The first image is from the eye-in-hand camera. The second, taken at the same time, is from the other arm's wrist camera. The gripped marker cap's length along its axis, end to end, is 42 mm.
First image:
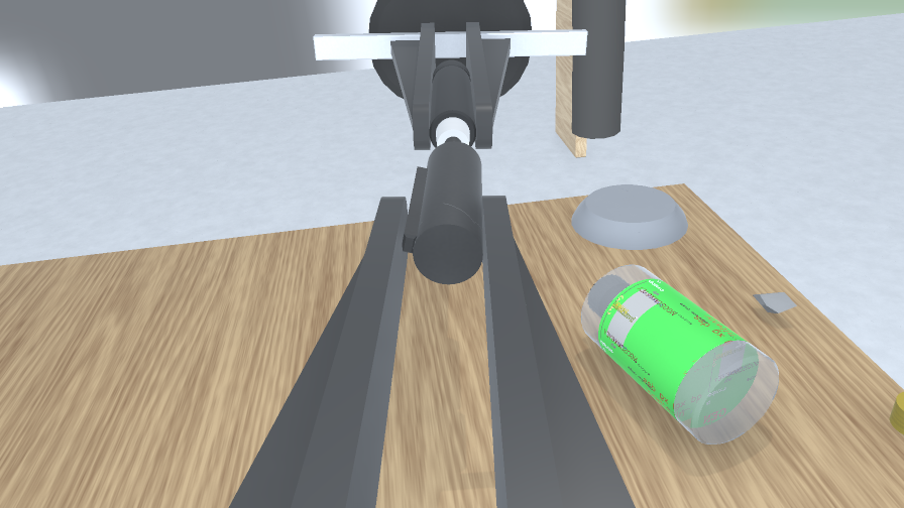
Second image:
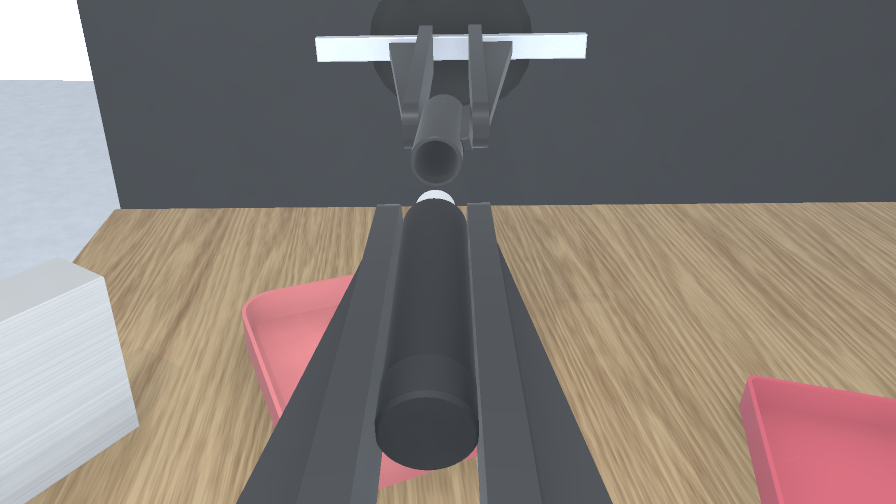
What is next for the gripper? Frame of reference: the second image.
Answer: Tilt the gripped marker cap's rear end 2 degrees to the left, pivoting on its leading end. Move the gripped marker cap 2.5 mm away from the viewer. Then push it straight on.
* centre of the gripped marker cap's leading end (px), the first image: [454, 166]
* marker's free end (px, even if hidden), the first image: [453, 153]
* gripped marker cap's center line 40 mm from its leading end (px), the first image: [448, 248]
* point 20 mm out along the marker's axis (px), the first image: [454, 182]
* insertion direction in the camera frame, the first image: [-0.01, -0.49, 0.87]
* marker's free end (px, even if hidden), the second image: [435, 196]
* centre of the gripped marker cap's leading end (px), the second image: [435, 162]
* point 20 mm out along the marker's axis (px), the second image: [437, 165]
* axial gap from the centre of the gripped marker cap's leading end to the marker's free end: 15.8 mm
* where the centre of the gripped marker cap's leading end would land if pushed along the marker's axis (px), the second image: [434, 187]
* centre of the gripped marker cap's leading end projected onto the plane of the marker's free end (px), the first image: [453, 144]
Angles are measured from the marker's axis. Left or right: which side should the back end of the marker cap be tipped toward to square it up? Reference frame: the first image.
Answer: Right
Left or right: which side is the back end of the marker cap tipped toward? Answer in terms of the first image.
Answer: Left
